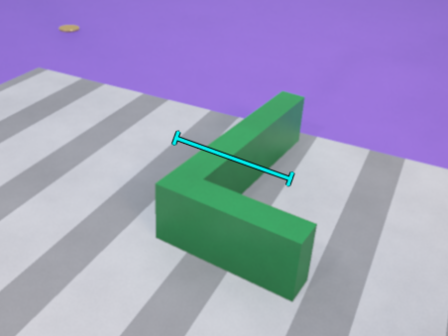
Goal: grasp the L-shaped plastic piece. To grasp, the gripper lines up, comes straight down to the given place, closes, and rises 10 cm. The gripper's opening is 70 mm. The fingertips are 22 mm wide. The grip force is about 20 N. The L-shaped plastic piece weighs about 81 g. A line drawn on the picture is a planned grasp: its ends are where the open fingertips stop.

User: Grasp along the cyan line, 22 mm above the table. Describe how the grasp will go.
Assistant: It's held firmly, and lifts cleanly.
